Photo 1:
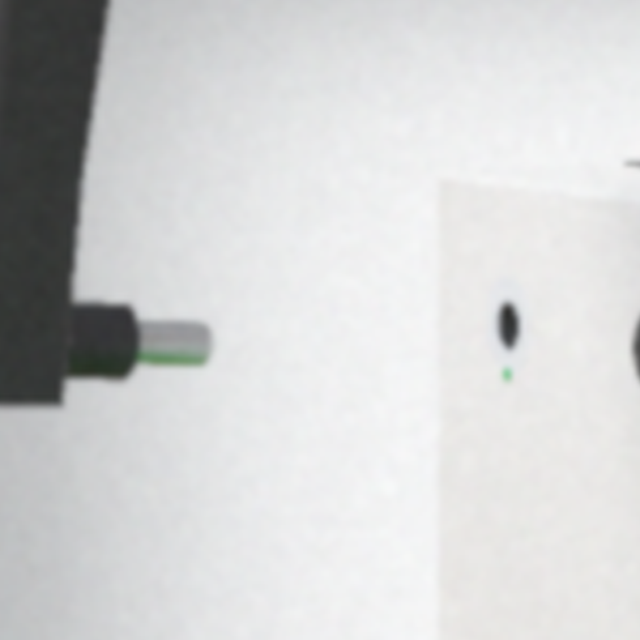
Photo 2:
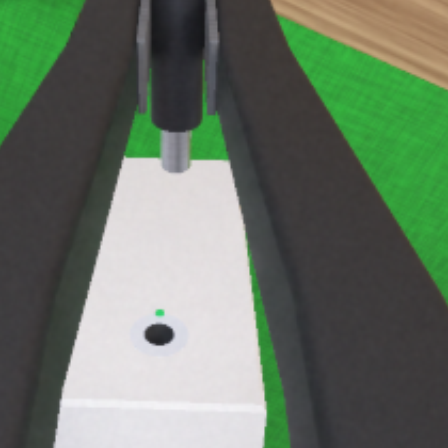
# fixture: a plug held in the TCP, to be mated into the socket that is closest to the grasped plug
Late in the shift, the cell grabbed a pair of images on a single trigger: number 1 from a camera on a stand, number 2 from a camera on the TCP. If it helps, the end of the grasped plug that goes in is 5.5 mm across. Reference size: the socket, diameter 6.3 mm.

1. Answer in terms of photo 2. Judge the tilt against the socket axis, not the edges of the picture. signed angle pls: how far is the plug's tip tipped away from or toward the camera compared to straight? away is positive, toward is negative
+4°

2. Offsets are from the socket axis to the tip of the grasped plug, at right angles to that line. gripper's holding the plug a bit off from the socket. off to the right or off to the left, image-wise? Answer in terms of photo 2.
to the right

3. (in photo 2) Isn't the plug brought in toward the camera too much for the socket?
No
